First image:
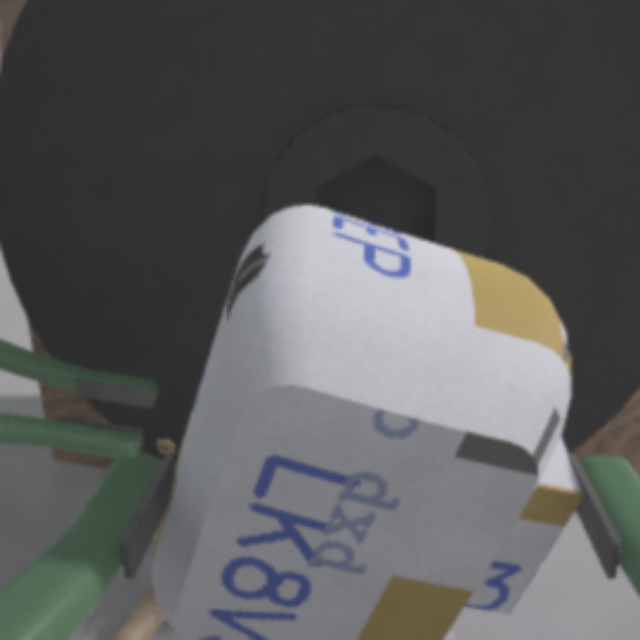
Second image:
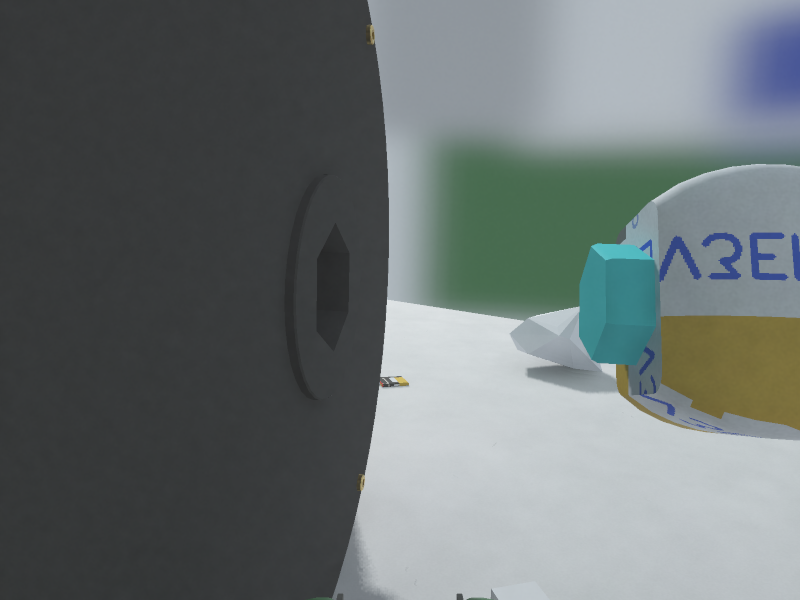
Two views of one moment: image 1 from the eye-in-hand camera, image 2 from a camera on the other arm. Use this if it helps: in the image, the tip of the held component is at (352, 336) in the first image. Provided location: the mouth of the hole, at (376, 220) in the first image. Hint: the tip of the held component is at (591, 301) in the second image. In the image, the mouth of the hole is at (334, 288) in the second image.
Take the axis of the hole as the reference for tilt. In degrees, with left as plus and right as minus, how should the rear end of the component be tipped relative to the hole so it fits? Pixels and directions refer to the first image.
+3.2°
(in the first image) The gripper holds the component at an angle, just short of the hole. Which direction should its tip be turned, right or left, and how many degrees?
Right, 3.2 degrees
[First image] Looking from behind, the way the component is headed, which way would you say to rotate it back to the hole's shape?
Counterclockwise.
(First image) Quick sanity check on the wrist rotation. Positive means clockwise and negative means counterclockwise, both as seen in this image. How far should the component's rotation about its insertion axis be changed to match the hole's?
-19.2°
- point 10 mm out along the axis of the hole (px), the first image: (374, 233)
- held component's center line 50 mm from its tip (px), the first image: (342, 528)
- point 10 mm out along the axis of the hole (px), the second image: (372, 290)
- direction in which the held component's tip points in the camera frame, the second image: [-0.99, -0.05, 0.10]
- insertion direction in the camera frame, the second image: [-0.99, -0.05, 0.16]
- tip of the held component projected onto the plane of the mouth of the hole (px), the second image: (333, 288)
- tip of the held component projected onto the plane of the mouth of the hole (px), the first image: (372, 219)
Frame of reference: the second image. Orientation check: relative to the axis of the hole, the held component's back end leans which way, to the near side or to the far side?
far side
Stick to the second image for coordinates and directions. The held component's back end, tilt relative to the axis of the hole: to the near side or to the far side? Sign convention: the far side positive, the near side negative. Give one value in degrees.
3.2
